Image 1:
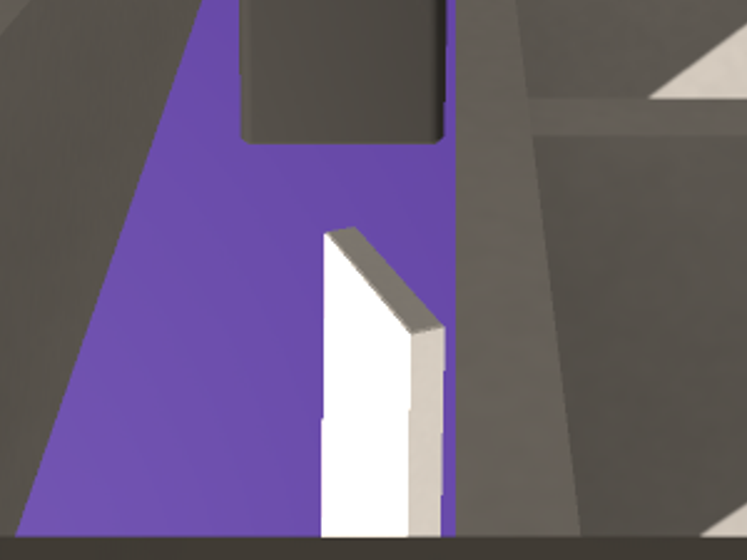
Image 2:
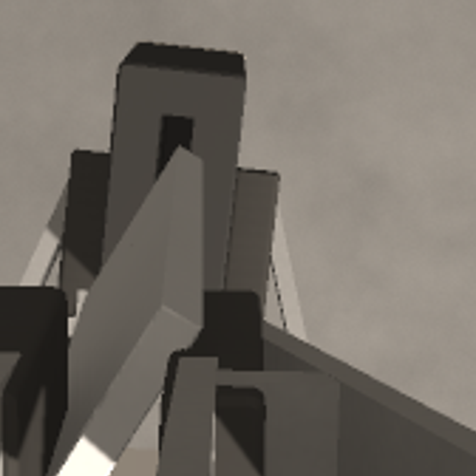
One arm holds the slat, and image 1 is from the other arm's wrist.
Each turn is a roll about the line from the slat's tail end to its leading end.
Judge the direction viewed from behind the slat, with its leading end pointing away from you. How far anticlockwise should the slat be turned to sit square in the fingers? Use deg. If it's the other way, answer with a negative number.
+31

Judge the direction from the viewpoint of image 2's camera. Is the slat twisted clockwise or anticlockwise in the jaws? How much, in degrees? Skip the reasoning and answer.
31 degrees clockwise

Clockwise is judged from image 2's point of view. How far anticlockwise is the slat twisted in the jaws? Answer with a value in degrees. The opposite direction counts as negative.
-31

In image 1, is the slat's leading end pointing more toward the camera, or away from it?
toward

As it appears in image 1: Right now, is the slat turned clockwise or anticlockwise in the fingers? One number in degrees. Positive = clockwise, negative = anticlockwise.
-31
